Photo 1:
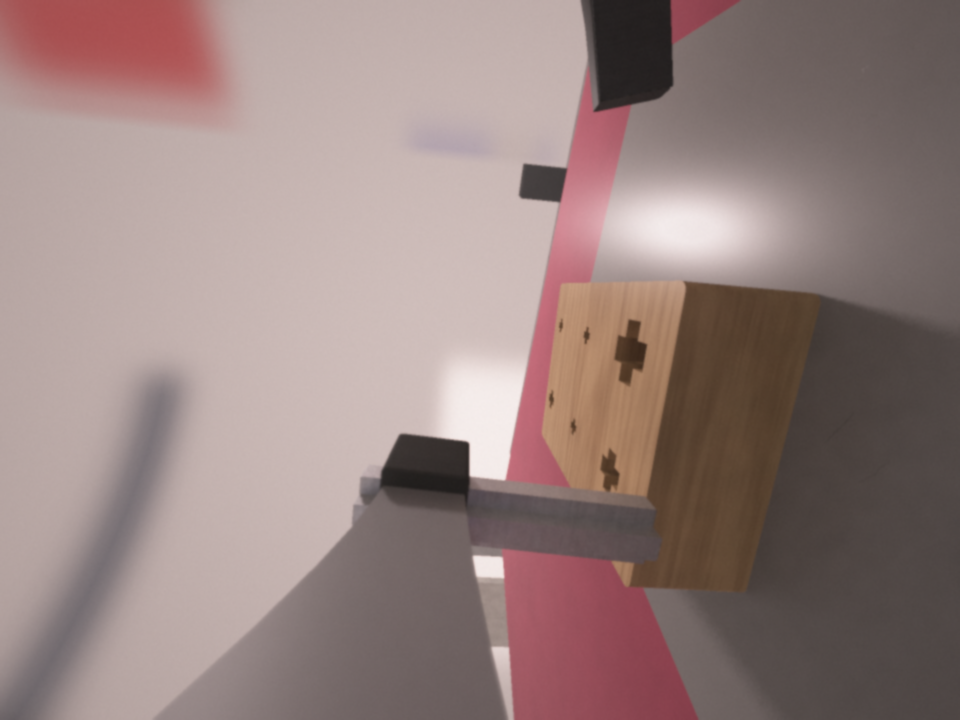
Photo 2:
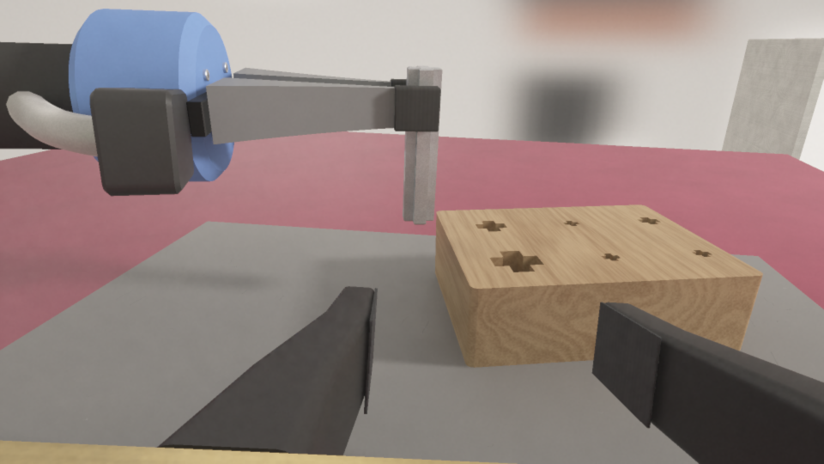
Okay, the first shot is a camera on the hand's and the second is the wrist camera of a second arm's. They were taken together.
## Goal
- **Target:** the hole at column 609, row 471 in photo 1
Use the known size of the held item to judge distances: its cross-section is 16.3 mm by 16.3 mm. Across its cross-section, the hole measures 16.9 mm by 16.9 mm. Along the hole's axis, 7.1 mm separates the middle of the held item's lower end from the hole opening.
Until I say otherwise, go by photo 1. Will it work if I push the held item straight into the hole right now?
Not yet. Tilt the held item's rear end 3 deg down in the image, pivoting on its tip. Move the held item 17 mm up in the image and 39 mm farther from the camera. Then slide it straight in.

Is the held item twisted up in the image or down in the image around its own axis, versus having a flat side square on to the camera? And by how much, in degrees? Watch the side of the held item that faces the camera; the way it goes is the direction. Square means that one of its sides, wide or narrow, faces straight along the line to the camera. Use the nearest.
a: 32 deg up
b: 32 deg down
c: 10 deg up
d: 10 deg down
b
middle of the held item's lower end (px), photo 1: x=646, y=529
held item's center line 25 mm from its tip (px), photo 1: x=557, y=519
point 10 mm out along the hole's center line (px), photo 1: x=584, y=469
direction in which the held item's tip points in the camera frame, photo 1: [0.99, 0.12, 0.03]
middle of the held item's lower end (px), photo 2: x=418, y=219
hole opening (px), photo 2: x=491, y=226
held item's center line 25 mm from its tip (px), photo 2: x=419, y=174
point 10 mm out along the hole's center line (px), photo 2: x=492, y=209
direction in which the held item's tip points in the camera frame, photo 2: [-0.04, 0.92, 0.40]
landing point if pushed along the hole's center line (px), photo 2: x=417, y=231
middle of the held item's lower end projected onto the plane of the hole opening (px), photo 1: x=671, y=531
